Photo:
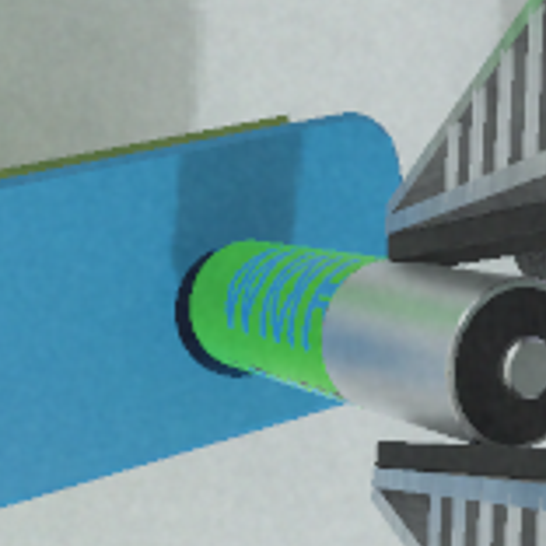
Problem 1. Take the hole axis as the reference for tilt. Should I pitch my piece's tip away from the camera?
Yes.

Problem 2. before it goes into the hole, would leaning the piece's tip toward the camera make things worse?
yes

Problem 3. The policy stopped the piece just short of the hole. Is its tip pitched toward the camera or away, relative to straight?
Its tip is pitched toward the camera.

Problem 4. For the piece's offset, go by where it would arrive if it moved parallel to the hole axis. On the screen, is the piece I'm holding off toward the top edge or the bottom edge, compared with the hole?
top

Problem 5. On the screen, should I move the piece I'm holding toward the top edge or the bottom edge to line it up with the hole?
bottom

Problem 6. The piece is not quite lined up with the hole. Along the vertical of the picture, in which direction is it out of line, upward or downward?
Upward

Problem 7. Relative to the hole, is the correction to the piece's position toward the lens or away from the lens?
Away from the lens

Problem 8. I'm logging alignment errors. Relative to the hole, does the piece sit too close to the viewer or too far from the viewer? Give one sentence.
It sits too close to the viewer.

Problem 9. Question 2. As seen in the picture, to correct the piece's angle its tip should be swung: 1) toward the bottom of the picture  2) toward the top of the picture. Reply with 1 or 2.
1
